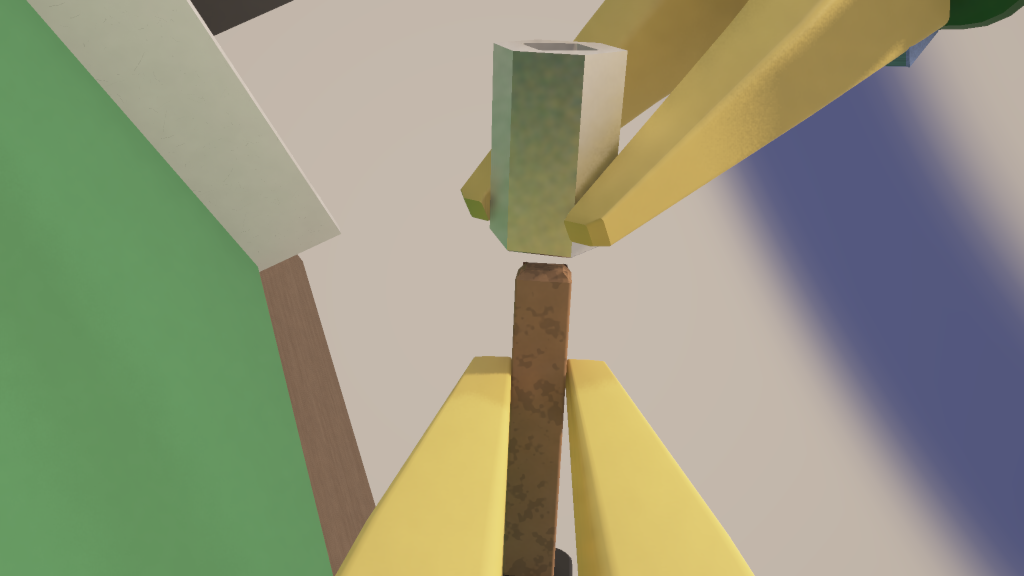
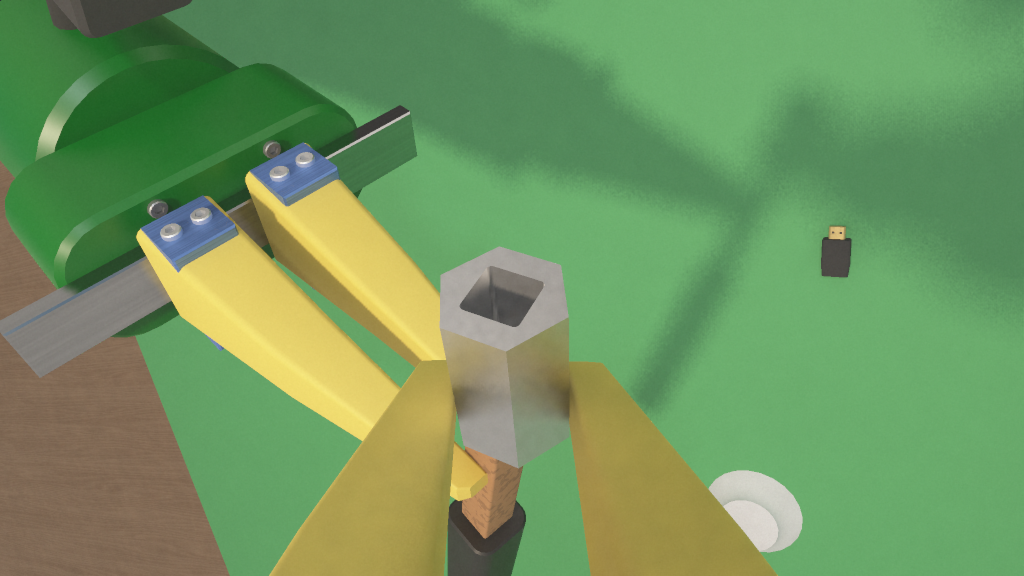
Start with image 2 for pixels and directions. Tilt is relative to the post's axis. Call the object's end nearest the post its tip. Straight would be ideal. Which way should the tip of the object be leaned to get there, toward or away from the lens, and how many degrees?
Away from the lens, 7.1°
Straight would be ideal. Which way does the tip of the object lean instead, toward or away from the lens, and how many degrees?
Toward the lens, 7.1°
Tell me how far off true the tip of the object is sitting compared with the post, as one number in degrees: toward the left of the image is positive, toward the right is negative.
-8.6°
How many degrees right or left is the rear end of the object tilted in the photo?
8.6° left.
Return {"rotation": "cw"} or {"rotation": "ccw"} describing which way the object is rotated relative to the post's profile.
{"rotation": "ccw"}
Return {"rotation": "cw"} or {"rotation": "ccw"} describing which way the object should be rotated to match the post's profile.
{"rotation": "cw"}
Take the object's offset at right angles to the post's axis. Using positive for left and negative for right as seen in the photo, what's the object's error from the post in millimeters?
-3 mm
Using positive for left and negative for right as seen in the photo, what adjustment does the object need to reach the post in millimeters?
+3 mm
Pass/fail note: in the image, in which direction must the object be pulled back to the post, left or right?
Left
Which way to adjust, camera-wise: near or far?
Far.
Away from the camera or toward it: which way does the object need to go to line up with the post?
away
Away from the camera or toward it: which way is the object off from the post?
toward
